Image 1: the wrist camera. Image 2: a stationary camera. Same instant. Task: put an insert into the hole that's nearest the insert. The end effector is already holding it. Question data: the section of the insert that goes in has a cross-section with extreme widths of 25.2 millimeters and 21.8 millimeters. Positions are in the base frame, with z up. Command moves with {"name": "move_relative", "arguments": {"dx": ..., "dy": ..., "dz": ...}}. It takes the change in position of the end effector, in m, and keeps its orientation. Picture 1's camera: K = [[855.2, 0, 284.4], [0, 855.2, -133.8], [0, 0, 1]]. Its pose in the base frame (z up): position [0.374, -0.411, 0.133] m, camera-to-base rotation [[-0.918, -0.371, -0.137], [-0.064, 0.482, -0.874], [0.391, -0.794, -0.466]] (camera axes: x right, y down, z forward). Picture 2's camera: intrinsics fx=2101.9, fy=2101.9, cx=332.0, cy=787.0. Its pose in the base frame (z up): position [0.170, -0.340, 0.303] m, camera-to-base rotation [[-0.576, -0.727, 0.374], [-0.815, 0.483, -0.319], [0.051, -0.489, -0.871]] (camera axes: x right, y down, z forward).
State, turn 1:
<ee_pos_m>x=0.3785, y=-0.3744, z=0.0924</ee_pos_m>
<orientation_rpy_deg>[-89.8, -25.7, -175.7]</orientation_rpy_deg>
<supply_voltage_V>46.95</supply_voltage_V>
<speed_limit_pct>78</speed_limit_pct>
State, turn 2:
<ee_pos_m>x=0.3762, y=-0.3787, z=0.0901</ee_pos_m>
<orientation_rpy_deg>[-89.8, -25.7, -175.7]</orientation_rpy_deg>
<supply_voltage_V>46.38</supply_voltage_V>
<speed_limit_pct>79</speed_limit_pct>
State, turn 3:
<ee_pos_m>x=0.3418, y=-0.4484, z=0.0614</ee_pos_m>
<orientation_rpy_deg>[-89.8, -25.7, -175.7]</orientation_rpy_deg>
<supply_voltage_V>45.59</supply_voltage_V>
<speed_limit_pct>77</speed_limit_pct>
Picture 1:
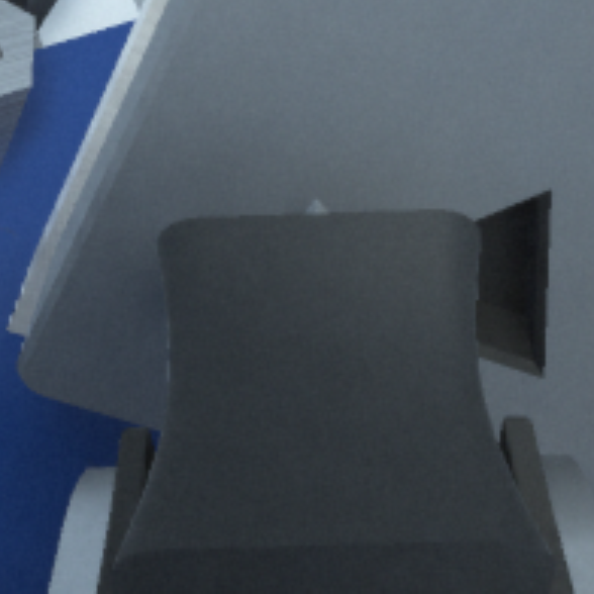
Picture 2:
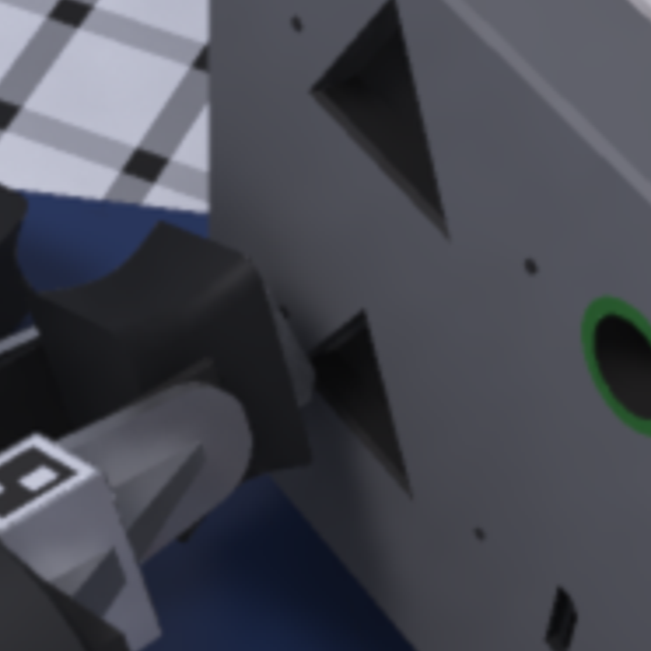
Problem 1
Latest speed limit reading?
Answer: 77%
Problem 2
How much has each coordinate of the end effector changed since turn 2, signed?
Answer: x=-0.0344, y=-0.0697, z=-0.0287
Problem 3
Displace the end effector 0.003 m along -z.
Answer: {"name": "move_relative", "arguments": {"dx": 0.0000, "dy": 0.0000, "dz": -0.0030}}
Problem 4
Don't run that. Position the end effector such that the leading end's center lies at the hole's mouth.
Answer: {"name": "move_relative", "arguments": {"dx": -0.0171, "dy": -0.0040, "dz": -0.0011}}
